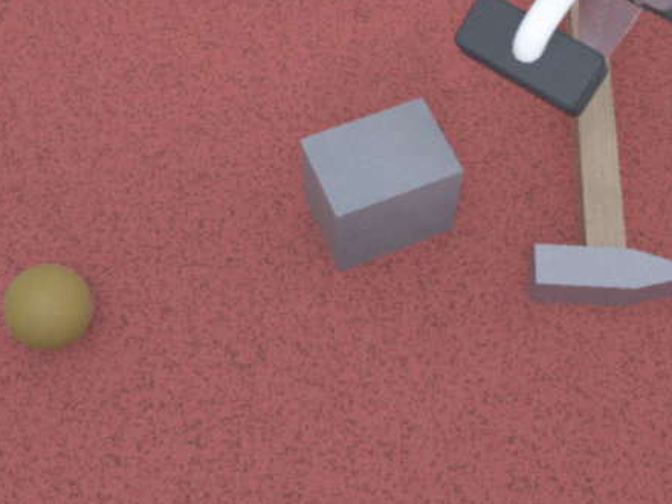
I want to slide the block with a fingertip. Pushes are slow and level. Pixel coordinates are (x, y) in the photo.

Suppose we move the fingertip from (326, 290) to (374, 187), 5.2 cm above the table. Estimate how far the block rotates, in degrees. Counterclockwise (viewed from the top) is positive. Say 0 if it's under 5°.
-11
